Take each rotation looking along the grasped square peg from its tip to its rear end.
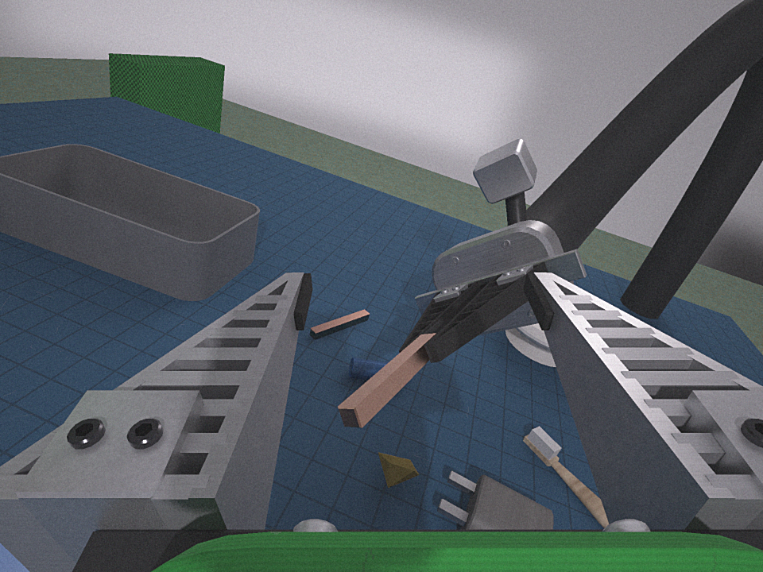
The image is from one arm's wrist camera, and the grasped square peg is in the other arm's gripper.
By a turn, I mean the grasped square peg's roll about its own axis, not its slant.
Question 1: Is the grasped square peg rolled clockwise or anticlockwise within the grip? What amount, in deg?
clockwise, 7°
